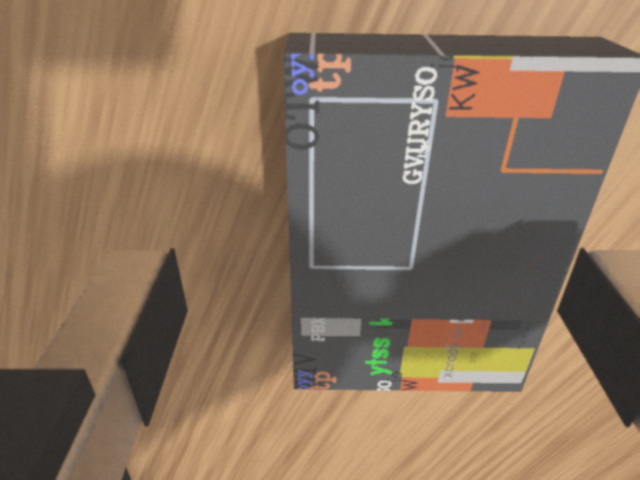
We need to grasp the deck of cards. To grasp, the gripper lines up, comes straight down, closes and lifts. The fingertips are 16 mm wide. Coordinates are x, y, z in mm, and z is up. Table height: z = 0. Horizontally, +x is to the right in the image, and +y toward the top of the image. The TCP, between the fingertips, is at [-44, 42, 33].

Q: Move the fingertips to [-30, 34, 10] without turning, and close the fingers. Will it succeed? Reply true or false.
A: true

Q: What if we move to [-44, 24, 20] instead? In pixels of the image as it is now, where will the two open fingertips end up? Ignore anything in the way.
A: [208, 305] and [520, 305]

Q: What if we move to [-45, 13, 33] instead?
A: [198, 380] and [524, 380]

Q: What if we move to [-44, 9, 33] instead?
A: [205, 390] and [525, 391]

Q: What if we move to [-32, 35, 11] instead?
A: [261, 244] and [571, 244]

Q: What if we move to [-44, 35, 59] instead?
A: [151, 416] and [620, 417]
